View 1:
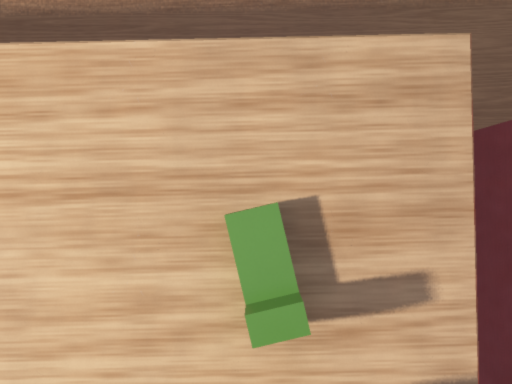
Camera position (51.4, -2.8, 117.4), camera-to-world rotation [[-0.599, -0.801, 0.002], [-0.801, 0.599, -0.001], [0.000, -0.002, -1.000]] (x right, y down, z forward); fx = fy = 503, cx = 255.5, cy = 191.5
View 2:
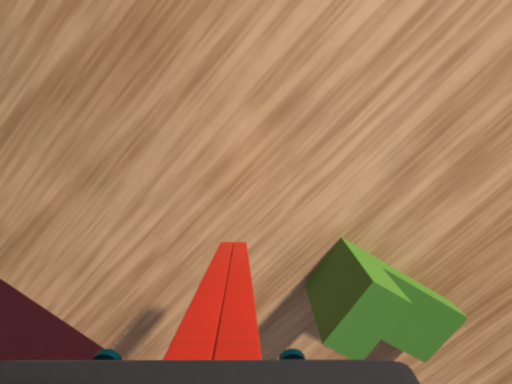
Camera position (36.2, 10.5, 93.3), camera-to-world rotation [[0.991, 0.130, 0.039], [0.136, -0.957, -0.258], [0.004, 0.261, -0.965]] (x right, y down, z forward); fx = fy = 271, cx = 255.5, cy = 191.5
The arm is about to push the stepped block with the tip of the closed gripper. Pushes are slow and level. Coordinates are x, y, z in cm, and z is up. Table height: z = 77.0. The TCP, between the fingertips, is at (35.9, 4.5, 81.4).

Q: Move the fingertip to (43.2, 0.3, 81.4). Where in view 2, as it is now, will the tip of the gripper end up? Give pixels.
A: (359, 335)

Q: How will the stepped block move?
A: It slides, and turns counterclockwise by about 10° (seen from above).
